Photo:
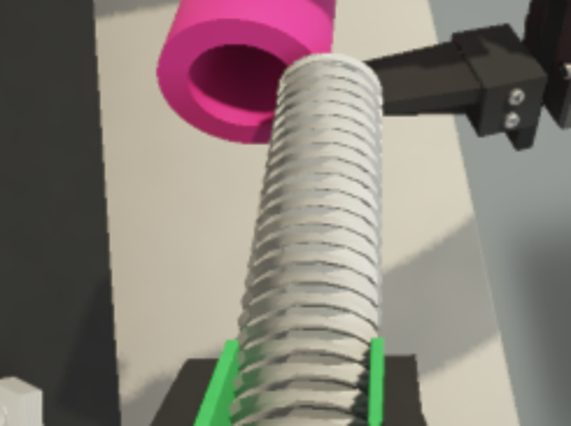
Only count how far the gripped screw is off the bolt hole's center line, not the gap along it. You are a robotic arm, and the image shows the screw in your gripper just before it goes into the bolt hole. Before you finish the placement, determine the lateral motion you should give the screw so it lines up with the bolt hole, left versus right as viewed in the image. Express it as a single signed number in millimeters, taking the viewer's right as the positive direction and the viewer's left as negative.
-16.3 mm
